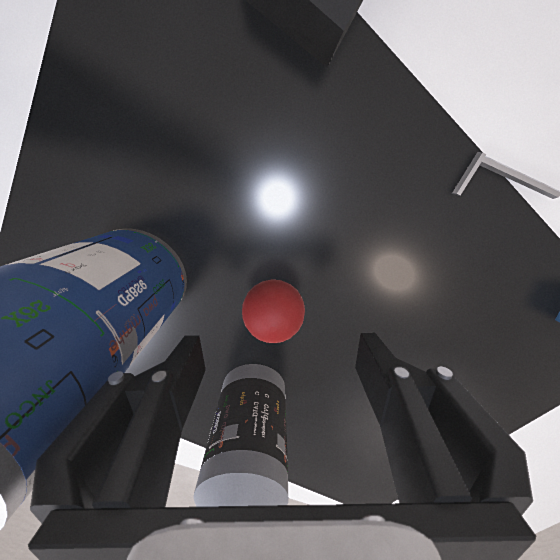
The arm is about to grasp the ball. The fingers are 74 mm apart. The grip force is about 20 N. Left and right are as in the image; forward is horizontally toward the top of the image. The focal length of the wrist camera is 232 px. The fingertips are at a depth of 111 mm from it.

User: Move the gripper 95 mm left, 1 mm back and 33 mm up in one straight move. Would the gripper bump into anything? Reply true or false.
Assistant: true

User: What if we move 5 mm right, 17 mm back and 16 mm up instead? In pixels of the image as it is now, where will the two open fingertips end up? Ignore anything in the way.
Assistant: [208, 408] and [375, 405]

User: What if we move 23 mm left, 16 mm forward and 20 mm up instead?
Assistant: [118, 357] and [318, 354]
